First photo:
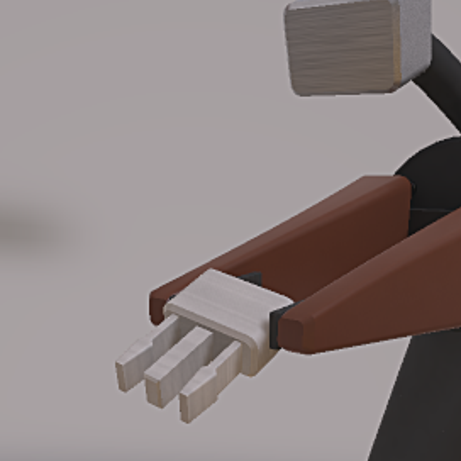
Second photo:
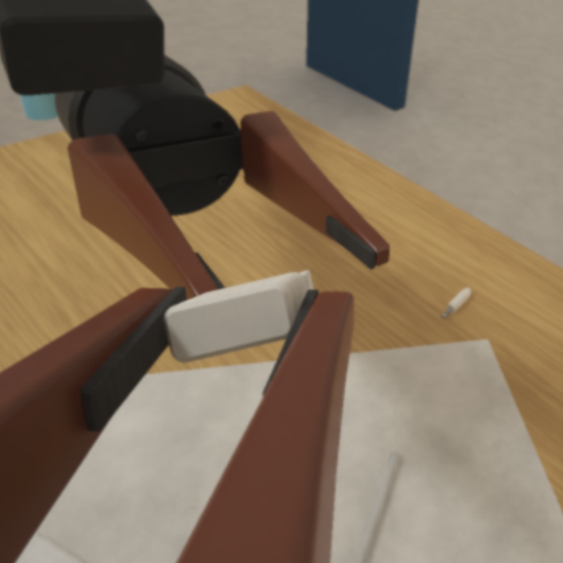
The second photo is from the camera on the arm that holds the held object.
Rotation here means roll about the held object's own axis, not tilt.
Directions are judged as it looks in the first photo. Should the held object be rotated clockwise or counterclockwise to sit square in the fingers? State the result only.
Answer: Counterclockwise
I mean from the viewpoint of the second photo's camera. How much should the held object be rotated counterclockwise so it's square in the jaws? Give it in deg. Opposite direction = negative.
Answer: -14
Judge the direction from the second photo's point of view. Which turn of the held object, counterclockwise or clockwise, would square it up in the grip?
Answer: Clockwise
